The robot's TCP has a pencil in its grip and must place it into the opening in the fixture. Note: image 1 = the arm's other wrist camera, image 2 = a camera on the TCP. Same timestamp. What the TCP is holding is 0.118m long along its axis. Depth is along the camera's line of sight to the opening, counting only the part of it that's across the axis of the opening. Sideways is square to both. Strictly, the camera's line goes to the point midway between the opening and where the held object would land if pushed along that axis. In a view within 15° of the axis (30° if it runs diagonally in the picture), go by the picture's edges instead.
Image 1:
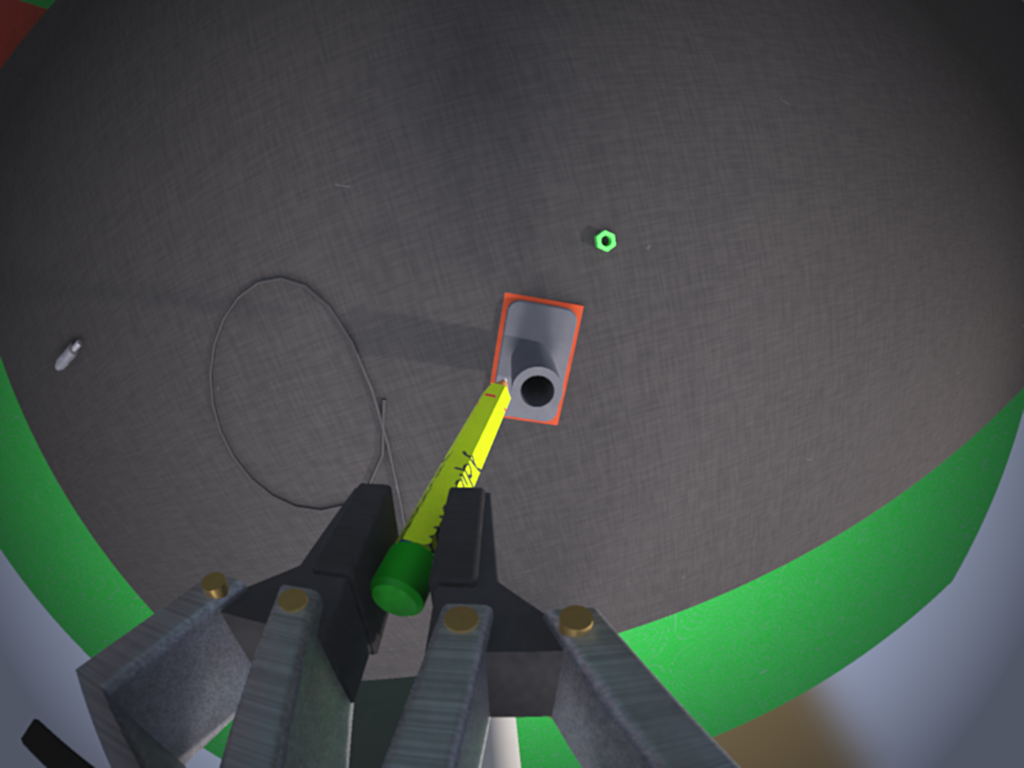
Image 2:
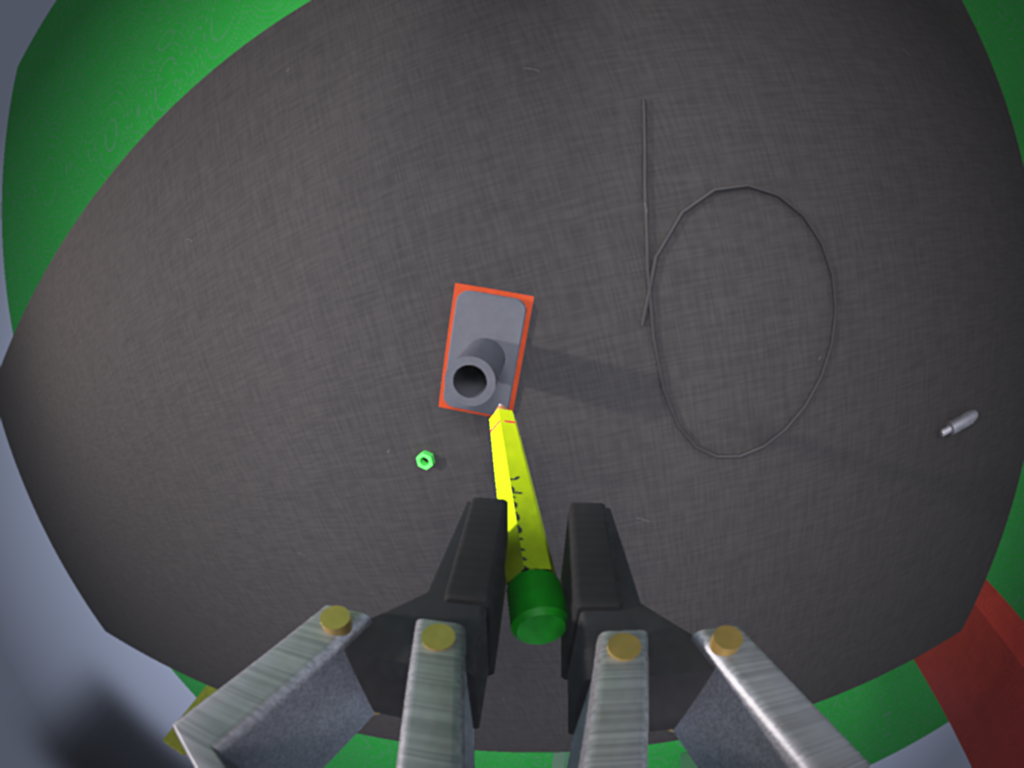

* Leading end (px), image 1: (505, 379)
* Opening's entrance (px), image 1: (537, 391)
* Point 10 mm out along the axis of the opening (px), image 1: (539, 400)
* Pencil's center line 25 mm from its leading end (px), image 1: (493, 402)
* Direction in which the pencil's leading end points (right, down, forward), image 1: [0.16, -0.36, 0.92]
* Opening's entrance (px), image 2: (469, 381)
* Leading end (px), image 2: (500, 405)
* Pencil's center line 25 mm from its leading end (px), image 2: (504, 427)
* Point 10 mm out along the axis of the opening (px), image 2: (465, 388)
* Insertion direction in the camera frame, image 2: [0.08, -0.30, 0.95]
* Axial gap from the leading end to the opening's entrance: 6.6 mm
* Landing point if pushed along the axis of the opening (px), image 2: (502, 400)
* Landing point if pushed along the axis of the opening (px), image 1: (505, 374)
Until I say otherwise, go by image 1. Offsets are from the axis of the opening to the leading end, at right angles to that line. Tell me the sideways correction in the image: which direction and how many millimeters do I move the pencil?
Right, 13.3 mm
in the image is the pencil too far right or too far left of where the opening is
too far left
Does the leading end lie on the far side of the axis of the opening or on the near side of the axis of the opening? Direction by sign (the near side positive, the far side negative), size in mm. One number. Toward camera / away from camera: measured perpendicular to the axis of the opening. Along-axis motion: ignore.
9.4
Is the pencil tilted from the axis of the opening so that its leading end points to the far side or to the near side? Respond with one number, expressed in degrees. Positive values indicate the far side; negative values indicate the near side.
1
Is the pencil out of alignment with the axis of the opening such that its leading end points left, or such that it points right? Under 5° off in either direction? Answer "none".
Right
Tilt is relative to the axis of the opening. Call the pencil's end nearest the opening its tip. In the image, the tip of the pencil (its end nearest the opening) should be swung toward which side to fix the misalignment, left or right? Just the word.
left
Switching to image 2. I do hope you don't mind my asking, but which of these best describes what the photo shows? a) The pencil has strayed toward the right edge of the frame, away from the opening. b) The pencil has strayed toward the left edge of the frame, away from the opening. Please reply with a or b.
a
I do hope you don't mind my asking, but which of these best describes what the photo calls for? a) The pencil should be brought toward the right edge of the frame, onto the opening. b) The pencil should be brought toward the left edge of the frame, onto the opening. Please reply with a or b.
b
